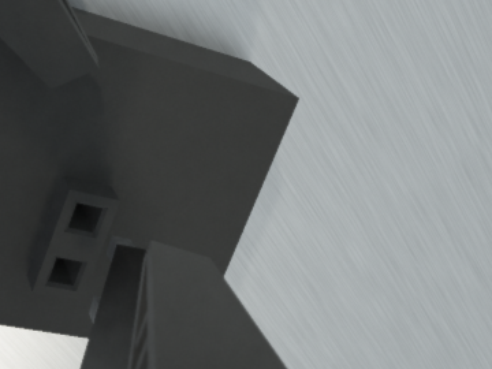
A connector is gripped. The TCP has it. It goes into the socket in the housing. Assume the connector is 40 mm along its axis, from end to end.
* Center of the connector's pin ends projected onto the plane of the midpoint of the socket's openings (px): (96, 249)
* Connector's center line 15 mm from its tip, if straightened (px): (131, 322)
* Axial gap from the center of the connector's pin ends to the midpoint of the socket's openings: 10.2 mm
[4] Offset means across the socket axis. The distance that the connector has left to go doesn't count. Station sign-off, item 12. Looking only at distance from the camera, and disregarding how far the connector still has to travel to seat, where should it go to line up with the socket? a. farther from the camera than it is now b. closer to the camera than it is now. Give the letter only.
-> b
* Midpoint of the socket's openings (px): (76, 246)
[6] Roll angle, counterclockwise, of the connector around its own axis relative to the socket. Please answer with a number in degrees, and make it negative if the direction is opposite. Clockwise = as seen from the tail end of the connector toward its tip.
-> 2.3
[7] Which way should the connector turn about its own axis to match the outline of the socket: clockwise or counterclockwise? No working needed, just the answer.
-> Clockwise
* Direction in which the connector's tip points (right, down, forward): [-0.26, -0.23, 0.94]
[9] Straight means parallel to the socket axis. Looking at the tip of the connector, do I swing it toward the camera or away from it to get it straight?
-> Toward
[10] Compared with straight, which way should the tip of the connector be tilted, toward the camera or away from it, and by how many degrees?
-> Toward the camera, 6.8°
